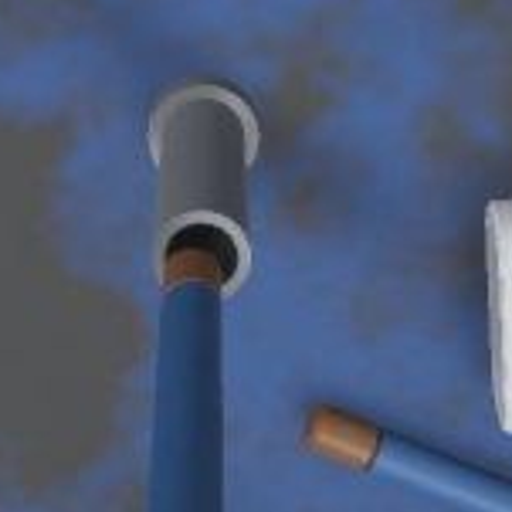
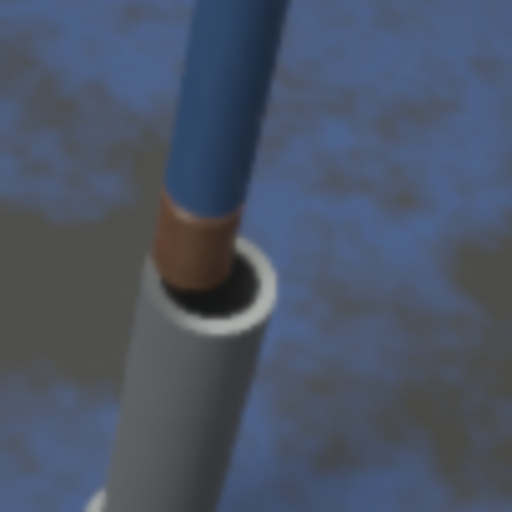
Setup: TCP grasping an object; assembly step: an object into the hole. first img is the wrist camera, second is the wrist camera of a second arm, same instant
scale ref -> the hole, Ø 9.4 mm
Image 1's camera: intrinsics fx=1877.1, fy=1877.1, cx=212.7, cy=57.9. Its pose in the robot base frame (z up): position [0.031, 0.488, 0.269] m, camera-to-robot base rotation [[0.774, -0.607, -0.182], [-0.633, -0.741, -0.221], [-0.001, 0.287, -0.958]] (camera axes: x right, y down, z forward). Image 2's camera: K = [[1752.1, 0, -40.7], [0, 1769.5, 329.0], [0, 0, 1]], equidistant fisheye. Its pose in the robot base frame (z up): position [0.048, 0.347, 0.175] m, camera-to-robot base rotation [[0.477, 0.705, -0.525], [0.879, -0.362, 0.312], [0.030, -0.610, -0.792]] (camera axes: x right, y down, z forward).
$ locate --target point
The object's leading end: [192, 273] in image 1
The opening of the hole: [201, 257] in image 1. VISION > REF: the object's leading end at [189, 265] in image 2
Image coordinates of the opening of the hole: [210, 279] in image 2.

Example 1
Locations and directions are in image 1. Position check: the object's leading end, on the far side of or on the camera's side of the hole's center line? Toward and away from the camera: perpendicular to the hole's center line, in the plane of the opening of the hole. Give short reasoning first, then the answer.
Image 1: leading end at [192, 273], hole at [201, 257]
Image 2: leading end at [189, 265], hole at [210, 279]
Let g be the gap along the axis, d the offset away from image 1's camera, and s the offset to the right in image 1
s ≈ -1.1 mm
In image 1 it looks 2.0 mm out along the axis: 0.39 g + 0.92 d + 0.01 s = 2.0
In image 2 it looks 0.8 mm out along the axis: 0.65 g - 0.03 d - 0.76 s = 0.8
Solving: g = 0.0 mm, d = 2.2 mm
So: Far side
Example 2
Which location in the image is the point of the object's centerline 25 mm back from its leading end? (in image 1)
[189, 361]
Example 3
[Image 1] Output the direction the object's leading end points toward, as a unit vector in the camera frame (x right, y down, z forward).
[0.00, -0.29, 0.96]
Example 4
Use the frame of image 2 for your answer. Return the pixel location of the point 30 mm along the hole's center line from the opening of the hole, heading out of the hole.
[261, 39]
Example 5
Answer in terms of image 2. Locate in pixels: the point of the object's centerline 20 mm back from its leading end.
[220, 112]
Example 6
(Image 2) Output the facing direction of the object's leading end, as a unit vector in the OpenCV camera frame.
[-0.03, 0.61, 0.79]
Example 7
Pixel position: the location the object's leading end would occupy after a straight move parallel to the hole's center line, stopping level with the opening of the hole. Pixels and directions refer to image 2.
[189, 266]
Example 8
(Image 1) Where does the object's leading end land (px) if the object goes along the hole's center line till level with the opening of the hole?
[192, 272]
